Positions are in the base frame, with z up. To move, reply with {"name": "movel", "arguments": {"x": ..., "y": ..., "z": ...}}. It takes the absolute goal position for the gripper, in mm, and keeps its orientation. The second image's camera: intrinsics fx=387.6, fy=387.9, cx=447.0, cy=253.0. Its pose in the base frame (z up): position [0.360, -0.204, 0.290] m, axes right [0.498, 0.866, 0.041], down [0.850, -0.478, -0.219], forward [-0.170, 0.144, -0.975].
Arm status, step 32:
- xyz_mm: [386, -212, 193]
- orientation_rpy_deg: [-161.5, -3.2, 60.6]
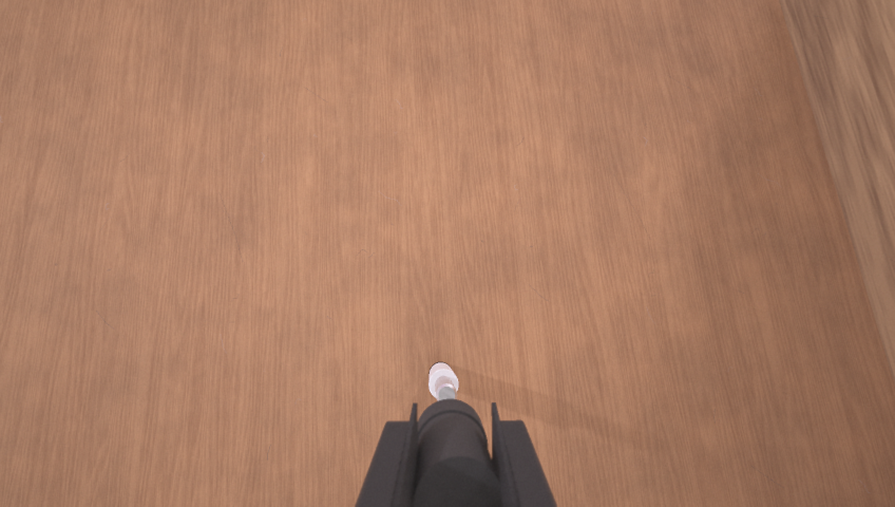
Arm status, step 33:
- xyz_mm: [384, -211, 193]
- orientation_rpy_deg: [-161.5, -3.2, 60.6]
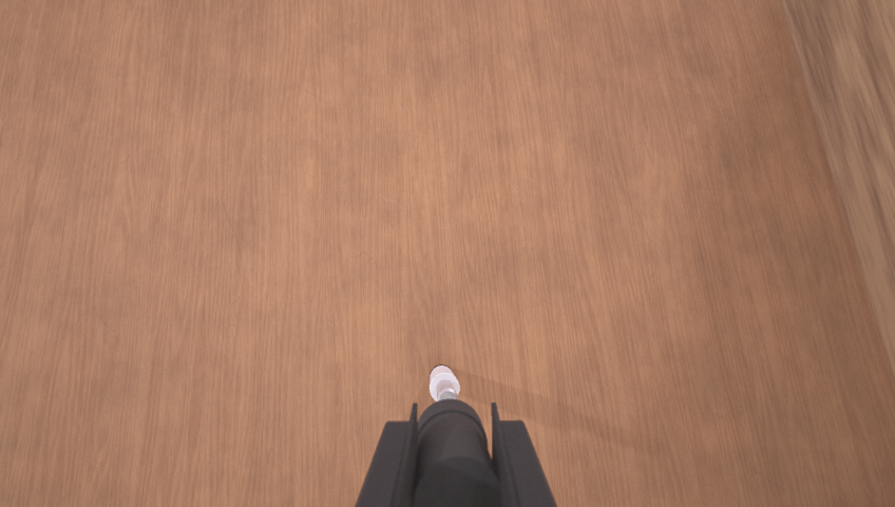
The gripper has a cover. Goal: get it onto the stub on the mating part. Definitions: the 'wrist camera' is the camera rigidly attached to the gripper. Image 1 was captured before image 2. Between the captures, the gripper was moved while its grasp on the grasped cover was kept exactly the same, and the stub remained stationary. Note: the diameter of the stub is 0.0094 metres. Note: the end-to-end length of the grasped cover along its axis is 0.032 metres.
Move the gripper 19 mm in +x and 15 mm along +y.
{"name": "movel", "arguments": {"x": 403, "y": -196, "z": 193}}
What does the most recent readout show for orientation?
[-161.5, -3.2, 60.6]
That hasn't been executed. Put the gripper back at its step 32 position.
{"name": "movel", "arguments": {"x": 386, "y": -212, "z": 193}}
